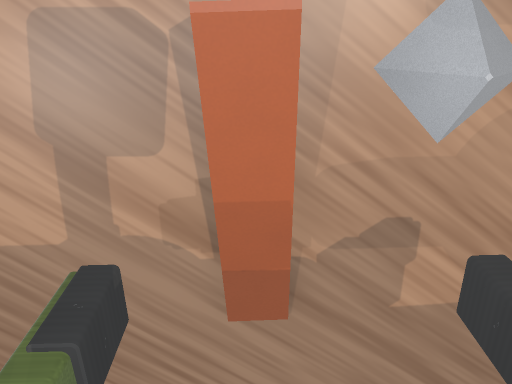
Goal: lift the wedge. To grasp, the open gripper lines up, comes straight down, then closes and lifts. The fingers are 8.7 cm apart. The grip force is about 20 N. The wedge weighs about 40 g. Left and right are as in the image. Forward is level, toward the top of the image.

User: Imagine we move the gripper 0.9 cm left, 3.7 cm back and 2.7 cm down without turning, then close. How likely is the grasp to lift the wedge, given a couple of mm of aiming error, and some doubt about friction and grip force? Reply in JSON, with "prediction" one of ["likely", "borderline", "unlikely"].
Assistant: {"prediction": "unlikely"}
